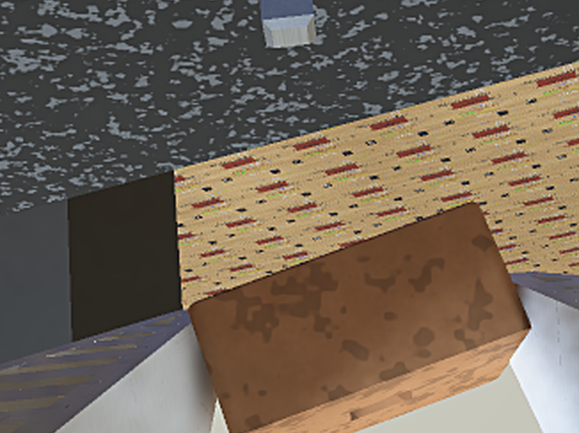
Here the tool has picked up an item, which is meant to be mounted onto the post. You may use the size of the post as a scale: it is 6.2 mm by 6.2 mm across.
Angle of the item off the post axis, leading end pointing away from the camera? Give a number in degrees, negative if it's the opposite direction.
-1
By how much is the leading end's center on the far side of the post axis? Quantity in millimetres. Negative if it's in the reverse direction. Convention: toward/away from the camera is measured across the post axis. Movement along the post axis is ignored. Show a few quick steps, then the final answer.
Leading end at (337, 289), post at (290, 37)
Gap along the axis ≈ 31.8 mm
Pushed straight on, it lands at (310, 36)
Its miss has a component of 1.3 px further from the camera
Scale that way ≈ 4.18 px/mm
Offset = 1.3 / 4.18 = 0.3 mm
So: 0.3
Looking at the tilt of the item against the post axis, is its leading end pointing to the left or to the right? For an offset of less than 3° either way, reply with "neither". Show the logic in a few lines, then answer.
Leading end at (337, 289)
10 mm back along its center line: (369, 372)
If it were straight, that would be at (347, 377)
The difference has a component of 22.7 px to the right
At about 9.19 px/mm, that's 22.7 / 9.19 = 2.5 mm
Its back end leans asin(2.5 / 10) = 14° that way, so its leading end points to the left
So: left
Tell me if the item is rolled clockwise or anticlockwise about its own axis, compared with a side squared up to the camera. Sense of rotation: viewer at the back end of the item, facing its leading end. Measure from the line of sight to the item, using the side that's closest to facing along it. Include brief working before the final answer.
Across its leading end, its midline runs from (208, 336) to (465, 242)
Square to the camera, that would run from (209, 338) to (466, 240)
So it's rolled about 3° clockwise
So: clockwise
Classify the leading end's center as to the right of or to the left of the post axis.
right
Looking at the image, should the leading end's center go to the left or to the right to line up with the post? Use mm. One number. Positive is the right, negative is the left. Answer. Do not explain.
-2.4
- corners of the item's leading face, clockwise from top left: (183, 304), (479, 197), (455, 278), (226, 361)
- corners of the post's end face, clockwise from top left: (271, 30), (306, 26), (309, 44), (274, 48)
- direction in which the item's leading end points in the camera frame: [-0.34, -0.90, 0.27]
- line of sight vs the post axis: 61°
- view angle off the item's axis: 76°
